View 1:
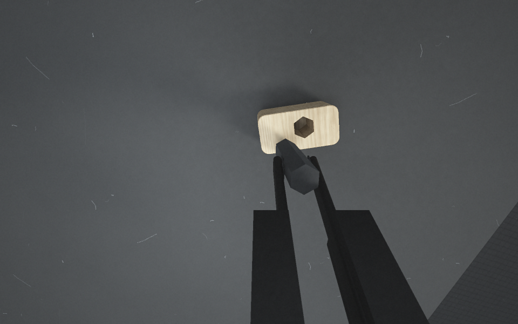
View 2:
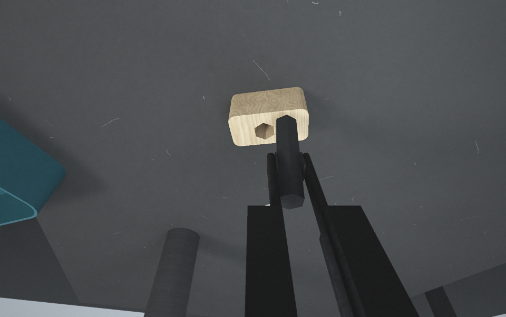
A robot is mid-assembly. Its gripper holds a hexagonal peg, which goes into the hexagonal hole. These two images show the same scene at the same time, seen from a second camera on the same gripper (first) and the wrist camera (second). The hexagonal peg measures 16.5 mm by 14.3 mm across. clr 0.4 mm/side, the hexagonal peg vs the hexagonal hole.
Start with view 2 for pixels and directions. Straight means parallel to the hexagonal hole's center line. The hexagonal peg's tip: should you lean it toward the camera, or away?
away
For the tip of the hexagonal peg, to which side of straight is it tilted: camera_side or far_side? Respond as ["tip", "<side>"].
["tip", "camera_side"]
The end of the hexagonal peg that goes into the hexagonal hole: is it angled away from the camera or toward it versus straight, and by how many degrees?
Toward the camera, 2.6°
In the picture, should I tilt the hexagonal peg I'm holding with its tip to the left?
Yes
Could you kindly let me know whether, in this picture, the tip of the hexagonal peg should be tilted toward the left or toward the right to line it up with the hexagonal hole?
The tip should be tilted toward the left.
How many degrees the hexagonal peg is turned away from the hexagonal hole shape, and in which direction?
8.3° clockwise
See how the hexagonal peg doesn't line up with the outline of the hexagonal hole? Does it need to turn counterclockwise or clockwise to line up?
counterclockwise
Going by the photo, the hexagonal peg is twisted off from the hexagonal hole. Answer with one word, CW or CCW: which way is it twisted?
CW
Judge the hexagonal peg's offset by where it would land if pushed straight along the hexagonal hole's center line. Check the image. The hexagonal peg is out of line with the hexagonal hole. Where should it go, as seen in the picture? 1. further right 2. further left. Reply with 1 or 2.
2
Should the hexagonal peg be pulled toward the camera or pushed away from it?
pushed
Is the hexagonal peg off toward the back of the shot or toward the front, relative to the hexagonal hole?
Toward the front
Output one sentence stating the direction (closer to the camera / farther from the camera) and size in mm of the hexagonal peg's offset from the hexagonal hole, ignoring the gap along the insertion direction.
The hexagonal peg is 12.9 mm closer to the camera.
